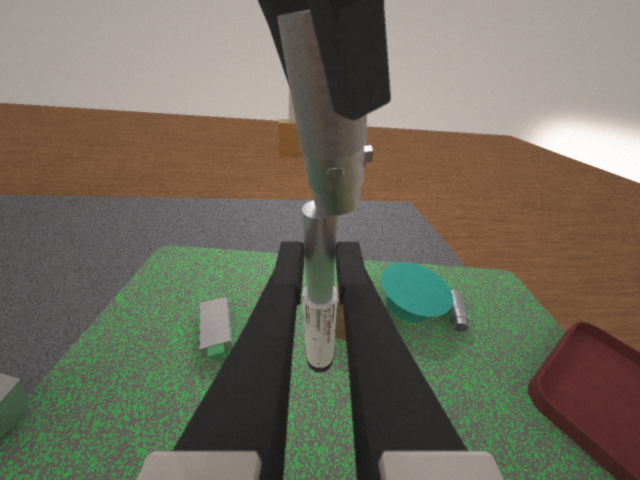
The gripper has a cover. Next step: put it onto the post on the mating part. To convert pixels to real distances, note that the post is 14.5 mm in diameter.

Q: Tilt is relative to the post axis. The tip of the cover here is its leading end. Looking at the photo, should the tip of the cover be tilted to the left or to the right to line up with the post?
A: To the left.
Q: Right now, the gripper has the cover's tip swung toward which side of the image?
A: Right
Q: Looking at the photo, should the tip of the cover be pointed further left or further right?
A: It should be pointed further left.
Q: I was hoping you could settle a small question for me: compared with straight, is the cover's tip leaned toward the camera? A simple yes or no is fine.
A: No
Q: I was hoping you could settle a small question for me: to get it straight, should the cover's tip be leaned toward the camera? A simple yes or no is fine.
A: Yes
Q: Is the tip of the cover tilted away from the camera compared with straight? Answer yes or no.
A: yes
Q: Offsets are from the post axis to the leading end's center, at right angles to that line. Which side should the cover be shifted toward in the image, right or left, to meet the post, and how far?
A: Left, 6.9 mm
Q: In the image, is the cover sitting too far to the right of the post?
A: Yes
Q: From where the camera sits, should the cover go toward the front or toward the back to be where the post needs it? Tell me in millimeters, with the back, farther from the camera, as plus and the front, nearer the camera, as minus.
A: -2.3 mm
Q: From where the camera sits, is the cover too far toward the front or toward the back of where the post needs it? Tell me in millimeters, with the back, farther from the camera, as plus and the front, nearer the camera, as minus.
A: +2.3 mm
